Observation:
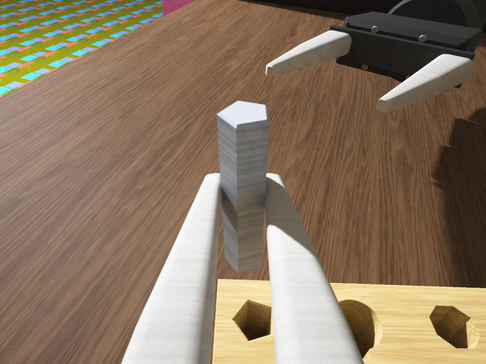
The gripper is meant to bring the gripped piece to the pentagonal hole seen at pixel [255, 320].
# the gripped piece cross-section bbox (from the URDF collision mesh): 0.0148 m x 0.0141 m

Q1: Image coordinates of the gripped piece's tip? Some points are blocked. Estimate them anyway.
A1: [244, 259]
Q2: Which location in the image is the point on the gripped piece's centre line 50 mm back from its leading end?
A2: [245, 156]
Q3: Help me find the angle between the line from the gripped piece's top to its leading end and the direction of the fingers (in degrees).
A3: 90 deg
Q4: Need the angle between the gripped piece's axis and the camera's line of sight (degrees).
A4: 37 deg
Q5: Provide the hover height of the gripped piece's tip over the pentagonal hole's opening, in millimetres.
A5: 17.9 mm
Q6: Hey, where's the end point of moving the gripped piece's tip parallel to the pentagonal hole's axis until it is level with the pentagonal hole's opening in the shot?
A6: [241, 284]
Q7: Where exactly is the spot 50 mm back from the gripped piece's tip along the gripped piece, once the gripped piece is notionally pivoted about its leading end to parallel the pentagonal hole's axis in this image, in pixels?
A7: [254, 156]
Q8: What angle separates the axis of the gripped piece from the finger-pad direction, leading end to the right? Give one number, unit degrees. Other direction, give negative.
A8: 0
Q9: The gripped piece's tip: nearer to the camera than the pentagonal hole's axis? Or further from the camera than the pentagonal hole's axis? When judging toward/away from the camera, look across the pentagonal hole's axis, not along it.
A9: further
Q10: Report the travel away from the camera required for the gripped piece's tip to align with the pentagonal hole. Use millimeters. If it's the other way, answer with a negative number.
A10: -14.9
